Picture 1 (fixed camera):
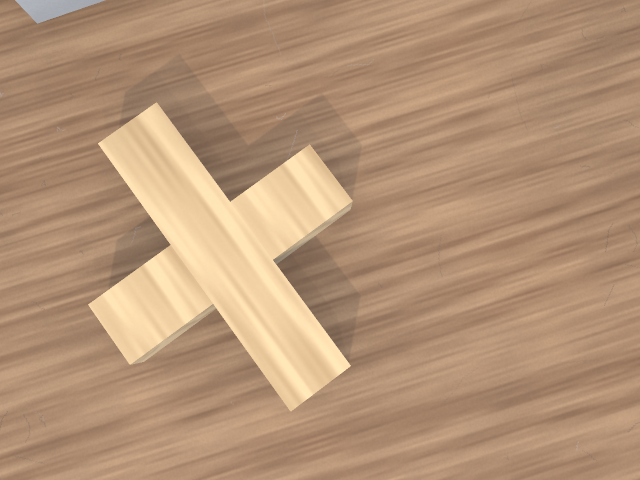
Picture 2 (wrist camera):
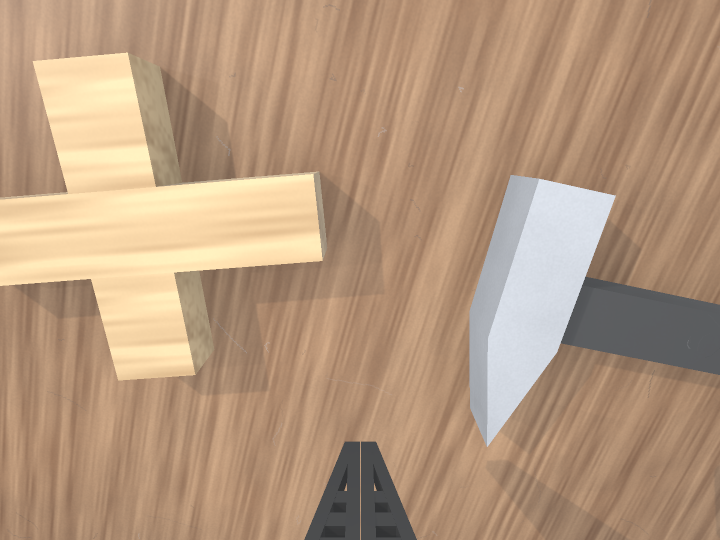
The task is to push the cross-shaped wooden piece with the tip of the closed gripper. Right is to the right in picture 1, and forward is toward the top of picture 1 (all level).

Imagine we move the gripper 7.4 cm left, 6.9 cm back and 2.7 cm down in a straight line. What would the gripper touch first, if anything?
Nothing
